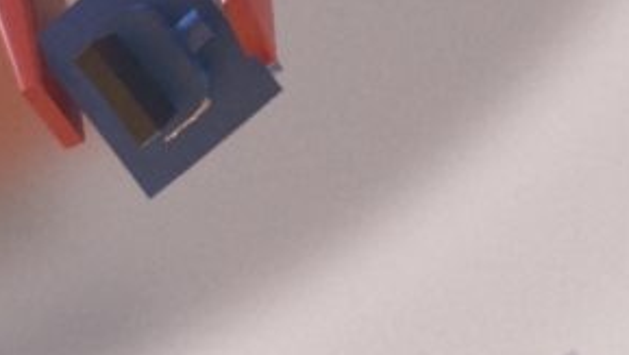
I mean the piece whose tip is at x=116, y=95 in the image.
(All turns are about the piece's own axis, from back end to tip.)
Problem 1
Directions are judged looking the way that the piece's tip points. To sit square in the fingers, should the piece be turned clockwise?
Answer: no

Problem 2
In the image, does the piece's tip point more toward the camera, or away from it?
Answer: toward

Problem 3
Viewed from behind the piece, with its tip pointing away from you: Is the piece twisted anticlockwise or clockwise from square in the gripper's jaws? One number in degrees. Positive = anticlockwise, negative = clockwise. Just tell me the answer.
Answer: -17

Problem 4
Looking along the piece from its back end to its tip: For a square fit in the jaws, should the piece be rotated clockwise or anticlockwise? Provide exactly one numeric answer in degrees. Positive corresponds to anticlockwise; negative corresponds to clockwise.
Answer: +17
